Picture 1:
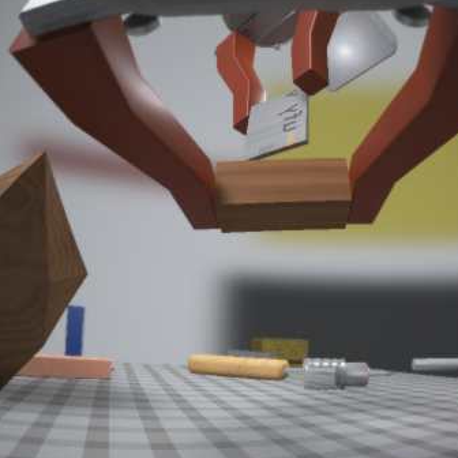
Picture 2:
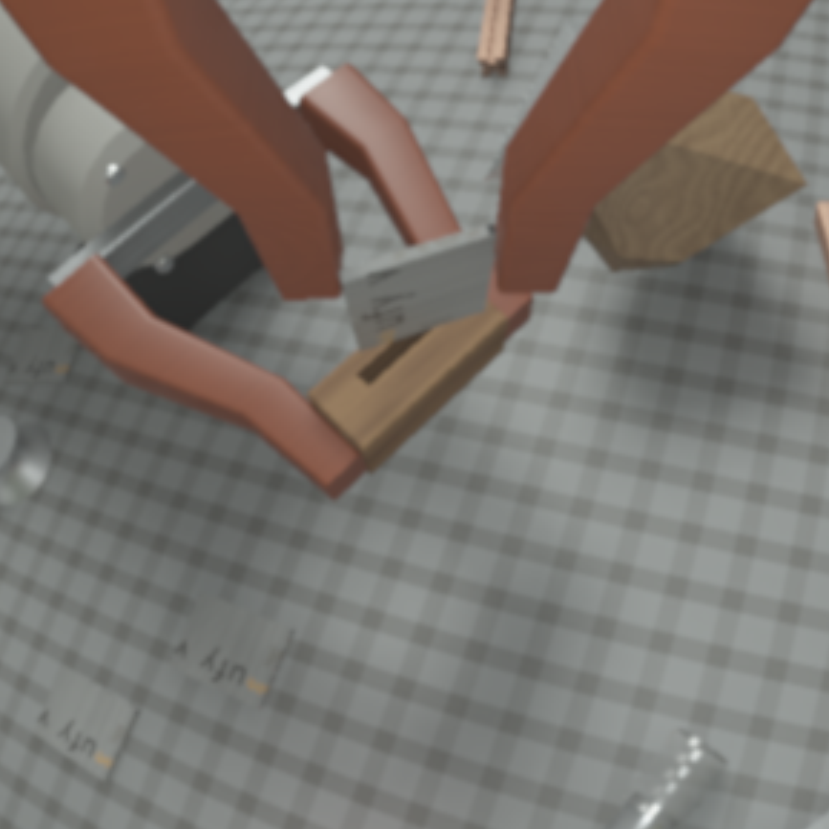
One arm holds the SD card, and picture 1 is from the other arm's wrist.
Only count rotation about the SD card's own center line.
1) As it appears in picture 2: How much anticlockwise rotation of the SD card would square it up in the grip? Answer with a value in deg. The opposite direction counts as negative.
-17.3

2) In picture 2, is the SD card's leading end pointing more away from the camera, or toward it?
away
